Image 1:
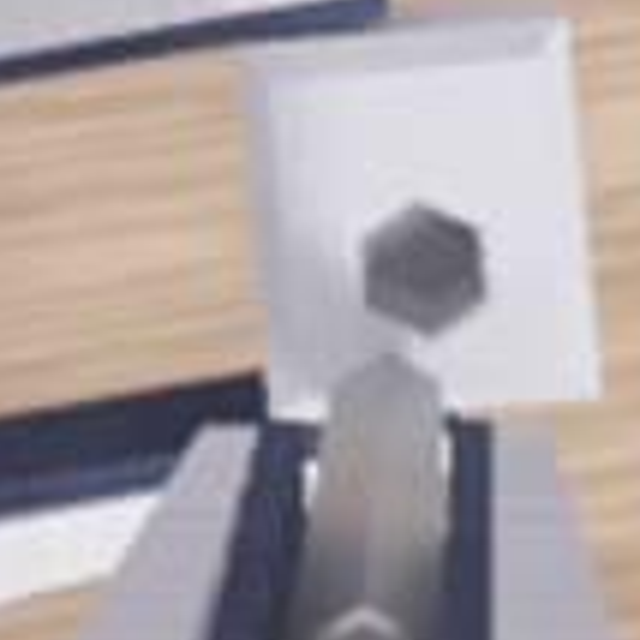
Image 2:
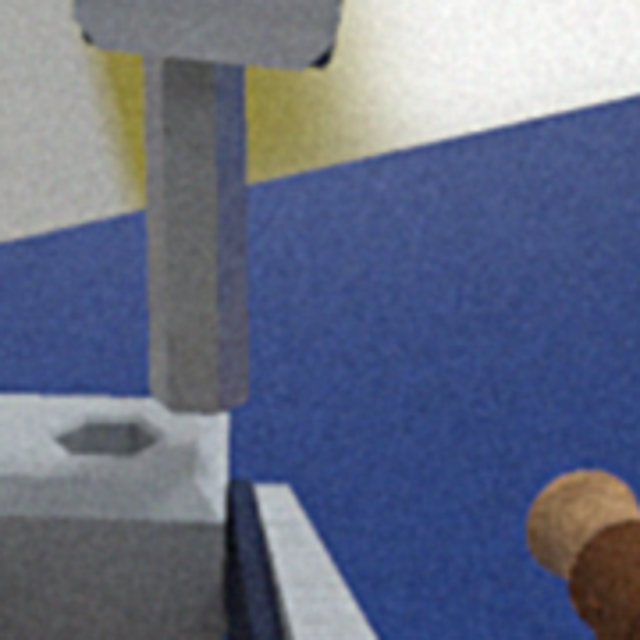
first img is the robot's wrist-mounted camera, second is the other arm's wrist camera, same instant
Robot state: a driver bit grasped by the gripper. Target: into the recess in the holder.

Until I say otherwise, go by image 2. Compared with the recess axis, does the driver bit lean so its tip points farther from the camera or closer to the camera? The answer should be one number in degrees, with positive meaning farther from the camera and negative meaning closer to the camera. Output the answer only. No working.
-2
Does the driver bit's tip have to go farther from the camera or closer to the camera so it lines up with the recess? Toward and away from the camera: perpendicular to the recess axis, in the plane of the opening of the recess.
farther
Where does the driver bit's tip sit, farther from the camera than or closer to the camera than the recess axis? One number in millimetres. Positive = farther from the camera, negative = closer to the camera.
-2.8
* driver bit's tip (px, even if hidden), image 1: (387, 410)
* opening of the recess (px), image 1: (421, 270)
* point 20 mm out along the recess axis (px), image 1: (405, 367)
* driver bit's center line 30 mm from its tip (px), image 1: (372, 603)
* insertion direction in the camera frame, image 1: [0.02, -0.08, 1.00]
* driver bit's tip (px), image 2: (199, 402)
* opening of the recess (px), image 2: (106, 434)
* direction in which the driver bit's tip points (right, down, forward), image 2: [0.02, 0.99, 0.17]
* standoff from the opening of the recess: 3.5 mm
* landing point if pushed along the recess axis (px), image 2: (199, 449)
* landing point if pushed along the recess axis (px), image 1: (390, 392)
